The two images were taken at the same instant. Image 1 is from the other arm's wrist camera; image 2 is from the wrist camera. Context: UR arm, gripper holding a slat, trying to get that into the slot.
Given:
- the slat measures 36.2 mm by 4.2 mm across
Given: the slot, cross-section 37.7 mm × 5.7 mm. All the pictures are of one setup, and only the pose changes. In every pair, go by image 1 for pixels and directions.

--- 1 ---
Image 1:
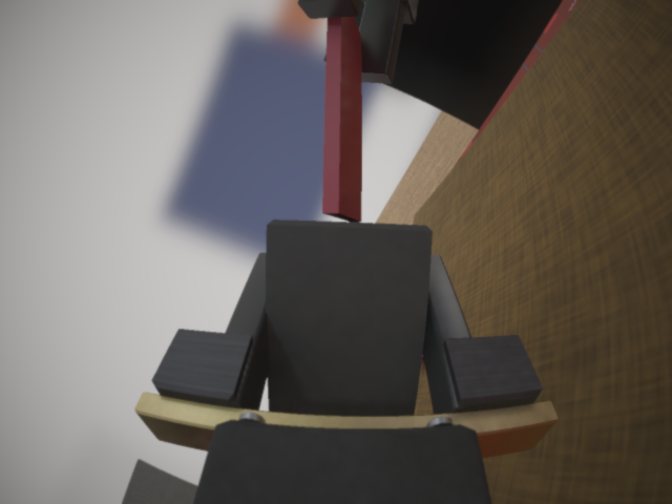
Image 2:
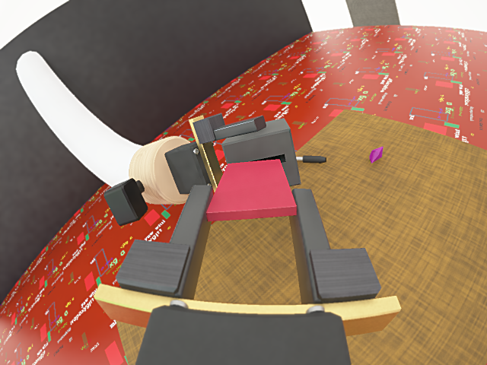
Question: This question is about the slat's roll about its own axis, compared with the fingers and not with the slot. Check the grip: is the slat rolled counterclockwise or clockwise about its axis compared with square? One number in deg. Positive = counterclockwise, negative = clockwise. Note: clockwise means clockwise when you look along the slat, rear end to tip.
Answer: 7
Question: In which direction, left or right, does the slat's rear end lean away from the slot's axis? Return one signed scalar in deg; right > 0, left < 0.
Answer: -1
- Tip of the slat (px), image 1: [345, 218]

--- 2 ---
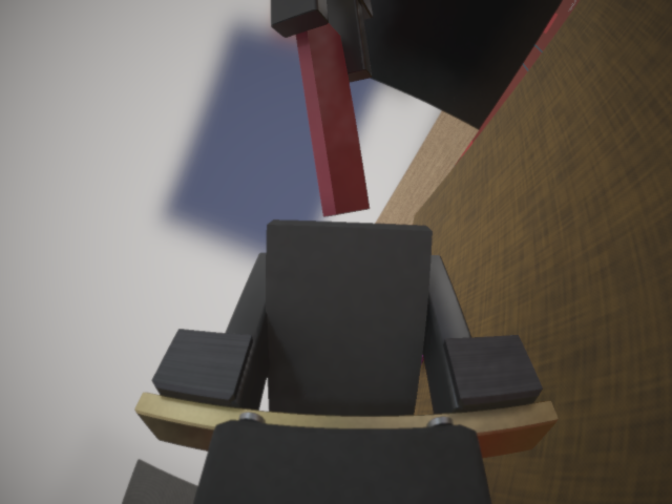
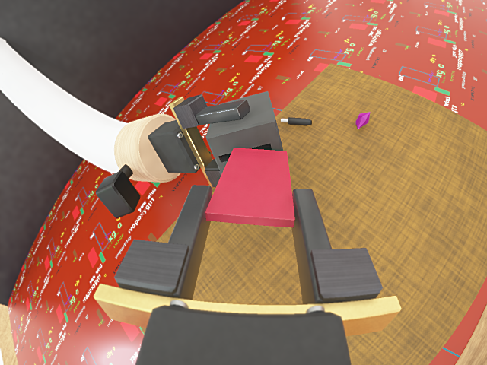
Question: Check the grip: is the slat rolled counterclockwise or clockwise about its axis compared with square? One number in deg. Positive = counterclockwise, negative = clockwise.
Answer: 0
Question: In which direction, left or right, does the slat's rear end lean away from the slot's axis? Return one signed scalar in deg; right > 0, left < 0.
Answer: -11
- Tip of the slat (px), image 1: [350, 212]

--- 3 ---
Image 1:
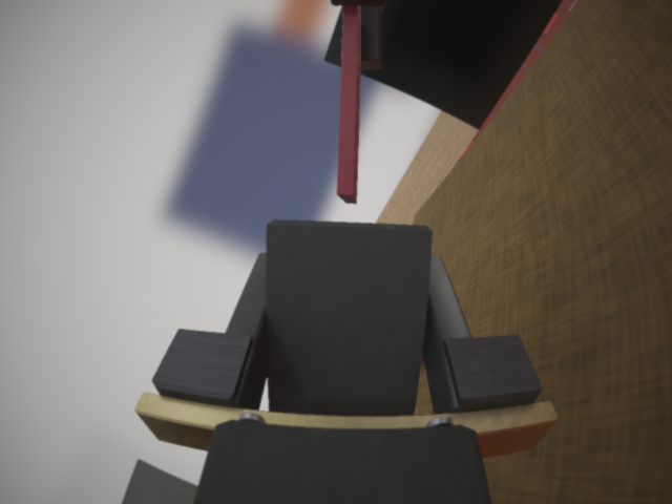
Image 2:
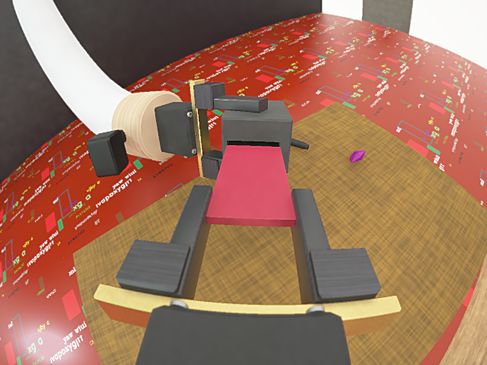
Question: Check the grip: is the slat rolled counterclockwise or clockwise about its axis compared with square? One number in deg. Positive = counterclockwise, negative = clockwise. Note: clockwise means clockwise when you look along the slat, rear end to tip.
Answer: 0
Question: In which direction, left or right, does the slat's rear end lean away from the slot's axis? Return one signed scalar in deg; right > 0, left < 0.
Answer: 0
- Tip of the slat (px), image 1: [348, 200]
